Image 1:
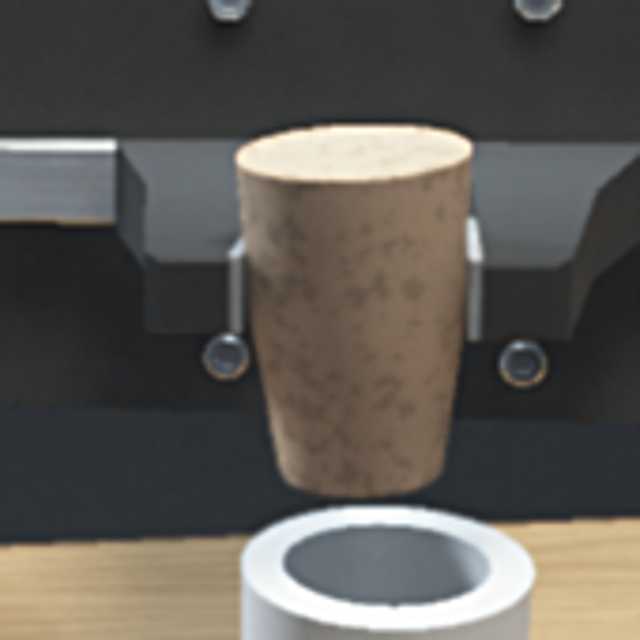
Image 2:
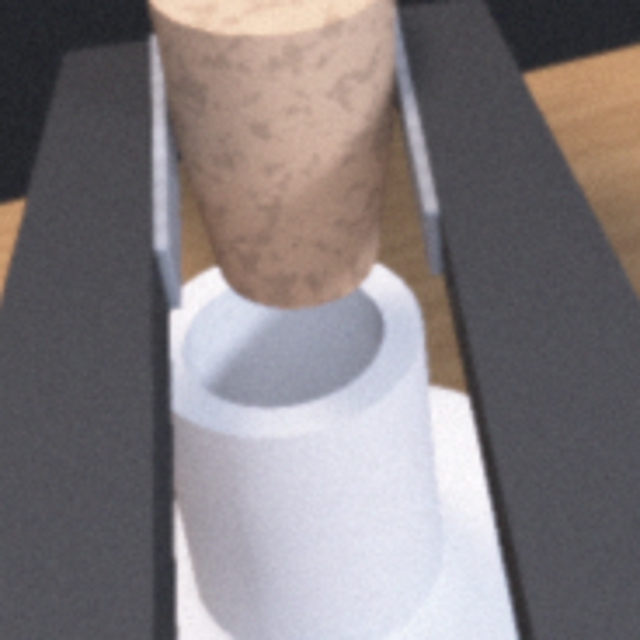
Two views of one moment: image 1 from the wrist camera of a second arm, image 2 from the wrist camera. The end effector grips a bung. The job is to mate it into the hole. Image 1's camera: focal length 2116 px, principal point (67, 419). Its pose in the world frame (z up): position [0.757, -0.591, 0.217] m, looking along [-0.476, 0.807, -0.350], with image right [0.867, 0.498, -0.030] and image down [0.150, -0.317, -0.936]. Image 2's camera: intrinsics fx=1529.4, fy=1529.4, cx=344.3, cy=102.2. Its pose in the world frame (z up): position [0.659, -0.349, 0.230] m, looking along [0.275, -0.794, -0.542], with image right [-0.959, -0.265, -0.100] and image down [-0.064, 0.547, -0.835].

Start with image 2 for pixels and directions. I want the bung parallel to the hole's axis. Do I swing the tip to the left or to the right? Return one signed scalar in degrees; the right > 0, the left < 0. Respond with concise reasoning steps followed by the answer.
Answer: Tip at (297, 257)
20 mm back along its center line: (277, 47)
If it were straight, that would be at (266, 48)
The difference has a component of 11.1 px to the right
At about 13.37 px/mm, that's 11.1 / 13.37 = 0.8 mm
Its rear end leans asin(0.8 / 20) = 2° that way, so its tip points to the left
=> 2
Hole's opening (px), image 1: (386, 564)
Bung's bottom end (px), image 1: (361, 466)
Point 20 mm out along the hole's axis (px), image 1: (391, 335)
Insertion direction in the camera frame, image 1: [0.03, 0.94, 0.35]
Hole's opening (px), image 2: (283, 335)
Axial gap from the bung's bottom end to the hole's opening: 8.5 mm
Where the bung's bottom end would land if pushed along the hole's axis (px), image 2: (309, 334)
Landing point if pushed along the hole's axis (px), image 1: (359, 561)
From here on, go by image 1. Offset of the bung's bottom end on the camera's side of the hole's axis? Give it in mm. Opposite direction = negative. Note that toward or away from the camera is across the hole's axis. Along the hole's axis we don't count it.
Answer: -0.4
